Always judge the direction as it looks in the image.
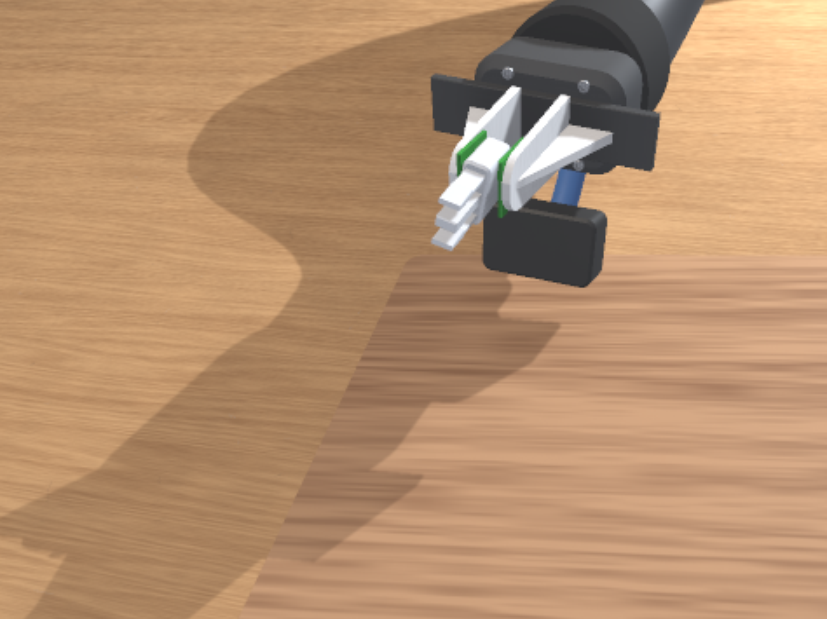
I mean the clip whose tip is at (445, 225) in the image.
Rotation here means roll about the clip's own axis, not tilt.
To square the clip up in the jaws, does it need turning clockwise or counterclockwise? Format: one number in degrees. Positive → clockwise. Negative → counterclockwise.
-13

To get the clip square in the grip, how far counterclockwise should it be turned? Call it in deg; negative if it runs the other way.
13
